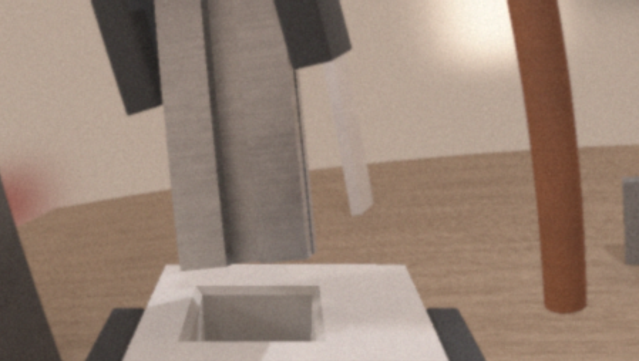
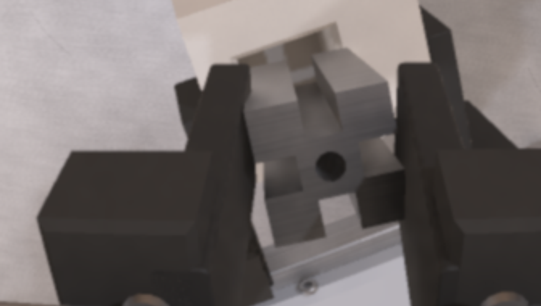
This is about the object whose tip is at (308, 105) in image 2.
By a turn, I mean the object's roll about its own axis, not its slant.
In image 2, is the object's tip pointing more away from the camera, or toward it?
away
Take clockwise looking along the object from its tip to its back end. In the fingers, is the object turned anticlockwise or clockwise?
clockwise
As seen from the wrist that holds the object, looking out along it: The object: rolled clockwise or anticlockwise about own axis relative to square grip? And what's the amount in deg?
anticlockwise, 11.0°
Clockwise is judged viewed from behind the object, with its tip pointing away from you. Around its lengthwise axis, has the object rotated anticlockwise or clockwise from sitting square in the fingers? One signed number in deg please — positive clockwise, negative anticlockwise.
-11.0
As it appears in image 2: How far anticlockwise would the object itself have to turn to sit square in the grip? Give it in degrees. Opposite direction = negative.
-11.0
